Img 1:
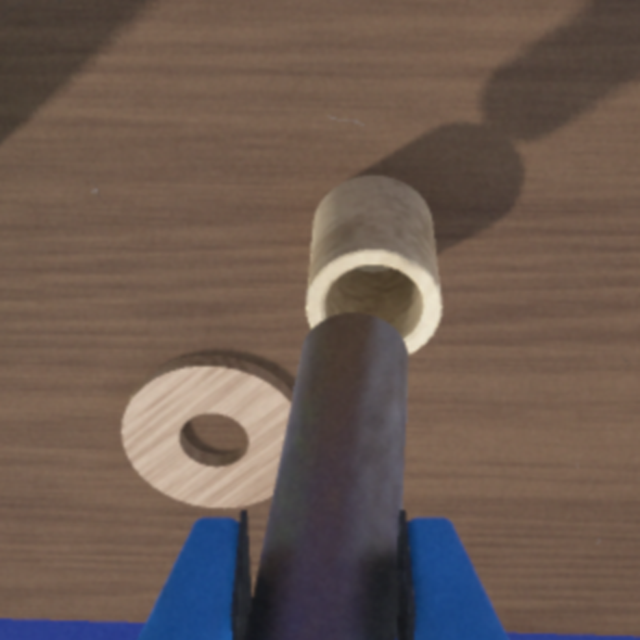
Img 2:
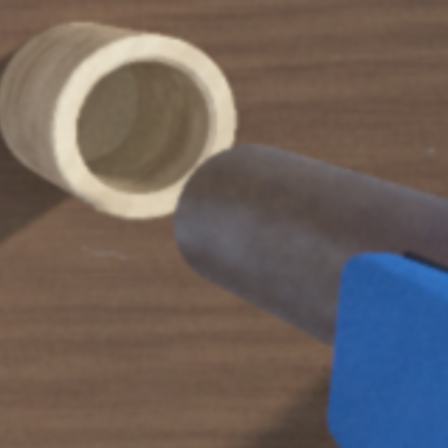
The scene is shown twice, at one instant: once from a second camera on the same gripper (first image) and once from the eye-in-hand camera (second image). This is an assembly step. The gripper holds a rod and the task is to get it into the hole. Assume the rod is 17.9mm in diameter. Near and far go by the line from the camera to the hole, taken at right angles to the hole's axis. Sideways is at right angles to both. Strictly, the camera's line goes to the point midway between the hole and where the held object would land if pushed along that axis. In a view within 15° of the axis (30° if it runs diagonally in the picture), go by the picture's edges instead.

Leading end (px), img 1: [355, 357]
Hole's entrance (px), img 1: [374, 309]
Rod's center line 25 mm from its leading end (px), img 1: [342, 457]
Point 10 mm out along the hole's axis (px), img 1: [374, 339]
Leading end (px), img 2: [244, 216]
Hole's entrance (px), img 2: [144, 128]
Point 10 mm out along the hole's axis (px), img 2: [171, 139]
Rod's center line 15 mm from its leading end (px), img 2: [310, 243]
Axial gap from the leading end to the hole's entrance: 26 mm
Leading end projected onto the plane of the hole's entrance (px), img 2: [166, 179]
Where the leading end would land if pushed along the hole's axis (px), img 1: [356, 276]

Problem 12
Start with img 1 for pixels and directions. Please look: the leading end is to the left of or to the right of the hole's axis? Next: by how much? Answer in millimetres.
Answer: 3 mm left

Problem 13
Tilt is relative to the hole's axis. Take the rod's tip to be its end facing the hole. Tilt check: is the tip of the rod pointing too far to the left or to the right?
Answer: right

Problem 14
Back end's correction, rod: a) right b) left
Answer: a

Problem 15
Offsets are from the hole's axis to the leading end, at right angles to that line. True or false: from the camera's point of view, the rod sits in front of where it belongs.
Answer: True

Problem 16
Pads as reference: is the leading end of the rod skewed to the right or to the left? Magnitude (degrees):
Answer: 5.6° right
